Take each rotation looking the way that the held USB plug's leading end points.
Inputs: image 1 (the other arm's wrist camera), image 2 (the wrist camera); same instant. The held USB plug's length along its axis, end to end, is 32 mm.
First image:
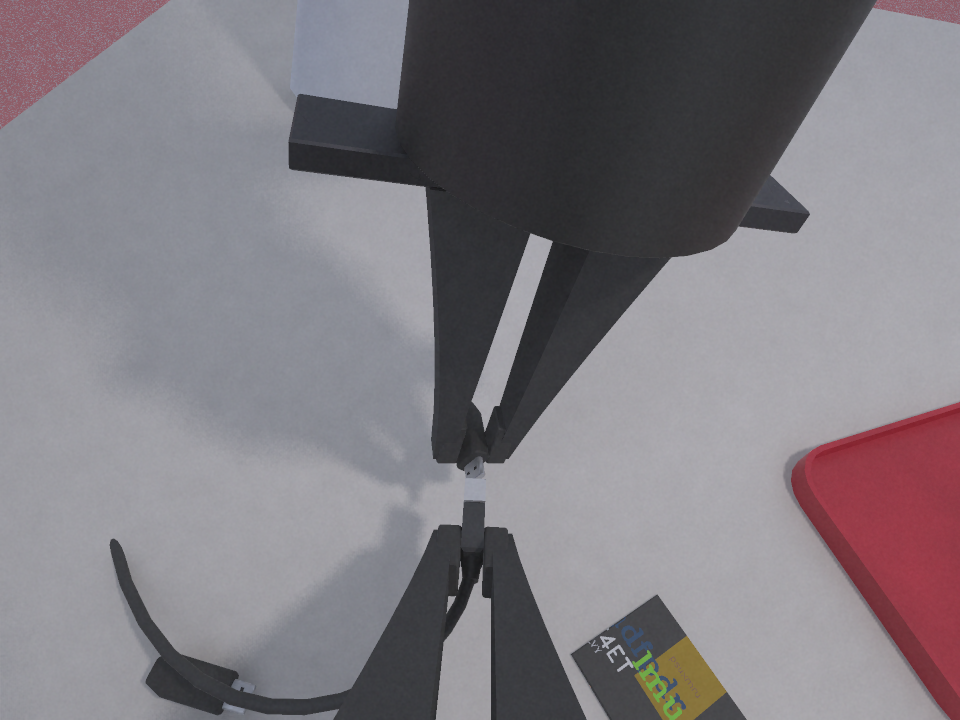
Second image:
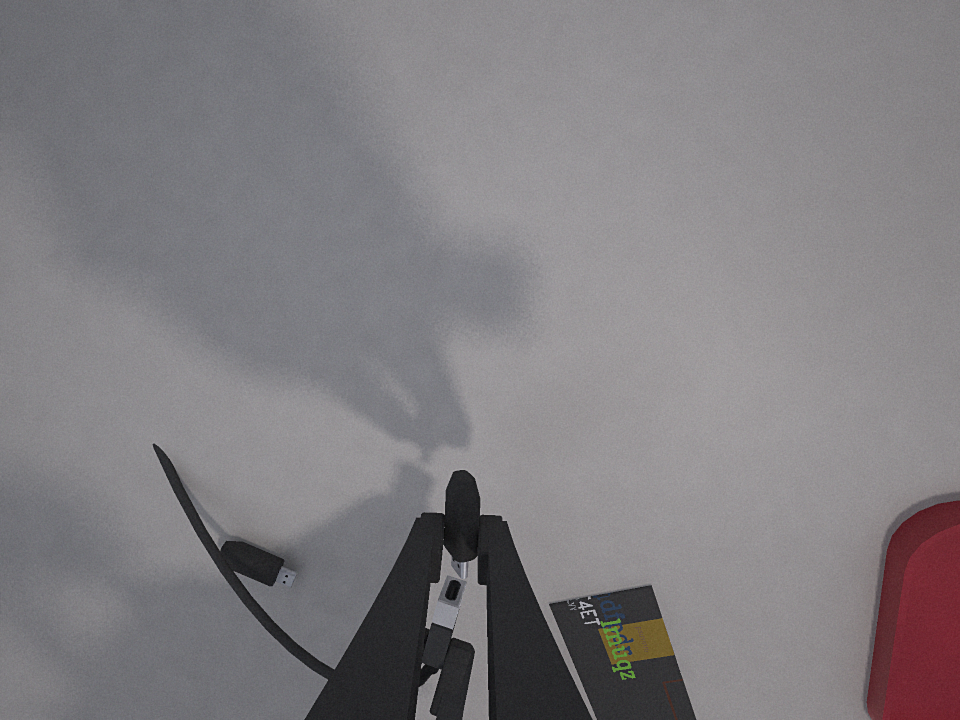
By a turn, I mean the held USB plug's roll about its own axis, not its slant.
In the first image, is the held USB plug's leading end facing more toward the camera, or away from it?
toward
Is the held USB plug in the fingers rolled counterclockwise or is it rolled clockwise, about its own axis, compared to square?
counterclockwise
